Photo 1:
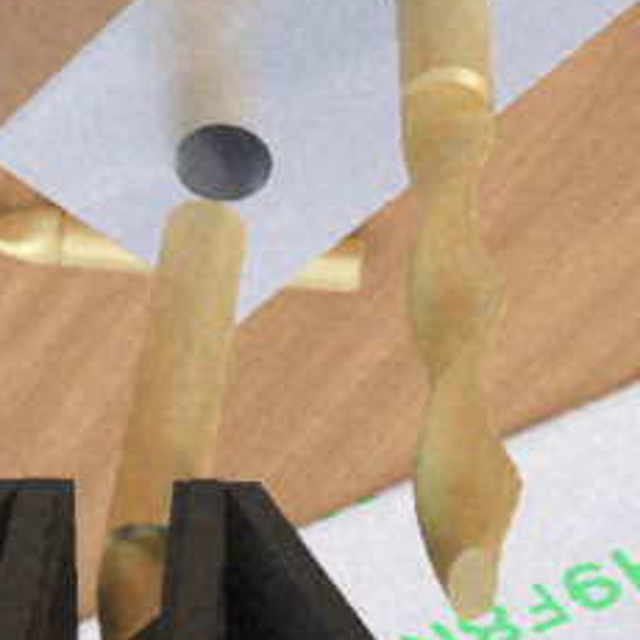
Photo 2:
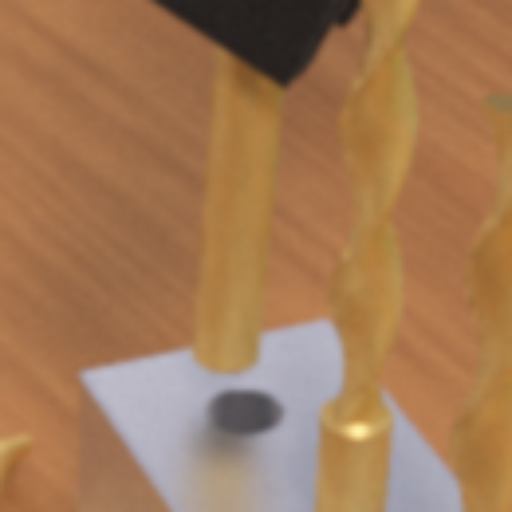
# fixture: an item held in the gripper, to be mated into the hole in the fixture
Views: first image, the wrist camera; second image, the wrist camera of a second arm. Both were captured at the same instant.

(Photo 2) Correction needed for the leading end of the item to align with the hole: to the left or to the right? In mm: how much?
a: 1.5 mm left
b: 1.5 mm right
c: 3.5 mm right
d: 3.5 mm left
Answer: b

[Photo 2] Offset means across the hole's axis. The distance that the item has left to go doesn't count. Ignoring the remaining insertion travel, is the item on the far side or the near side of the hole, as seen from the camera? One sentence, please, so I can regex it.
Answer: It is on the far side.

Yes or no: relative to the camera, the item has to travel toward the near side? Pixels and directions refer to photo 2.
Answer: Yes

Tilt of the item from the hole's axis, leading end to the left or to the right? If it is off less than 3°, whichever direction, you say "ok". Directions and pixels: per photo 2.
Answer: ok

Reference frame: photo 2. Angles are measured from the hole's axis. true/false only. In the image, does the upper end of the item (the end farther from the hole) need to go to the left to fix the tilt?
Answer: true

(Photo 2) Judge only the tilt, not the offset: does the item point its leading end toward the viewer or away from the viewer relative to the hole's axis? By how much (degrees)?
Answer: 5° toward

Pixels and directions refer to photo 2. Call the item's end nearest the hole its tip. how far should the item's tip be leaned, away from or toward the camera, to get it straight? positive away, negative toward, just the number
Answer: +5°
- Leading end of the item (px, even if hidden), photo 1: [206, 227]
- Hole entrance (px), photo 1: [222, 163]
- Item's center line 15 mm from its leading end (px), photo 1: [174, 411]
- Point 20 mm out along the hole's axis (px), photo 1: [213, 410]
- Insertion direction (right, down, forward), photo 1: [0.01, -0.77, 0.64]
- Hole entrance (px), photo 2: [244, 411]
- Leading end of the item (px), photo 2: [225, 361]
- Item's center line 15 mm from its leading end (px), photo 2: [241, 169]
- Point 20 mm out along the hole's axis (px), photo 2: [255, 167]
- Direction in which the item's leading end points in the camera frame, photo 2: [-0.04, 0.80, 0.60]
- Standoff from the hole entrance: 3.2 mm
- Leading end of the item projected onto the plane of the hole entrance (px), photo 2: [223, 398]
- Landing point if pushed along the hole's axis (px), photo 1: [208, 191]

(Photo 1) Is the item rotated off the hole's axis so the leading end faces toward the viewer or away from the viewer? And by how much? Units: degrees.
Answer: 0°

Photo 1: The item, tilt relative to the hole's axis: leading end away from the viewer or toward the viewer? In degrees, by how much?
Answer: 0°

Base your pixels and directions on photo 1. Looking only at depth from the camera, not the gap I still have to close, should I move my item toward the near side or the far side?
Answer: Toward the near side.

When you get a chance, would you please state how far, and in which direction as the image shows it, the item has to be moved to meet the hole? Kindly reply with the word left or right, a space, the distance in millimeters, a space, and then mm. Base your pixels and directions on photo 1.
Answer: right 0.8 mm

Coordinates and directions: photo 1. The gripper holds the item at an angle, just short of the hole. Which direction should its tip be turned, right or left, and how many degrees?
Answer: Left, 5 degrees

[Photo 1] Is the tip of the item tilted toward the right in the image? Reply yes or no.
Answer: yes
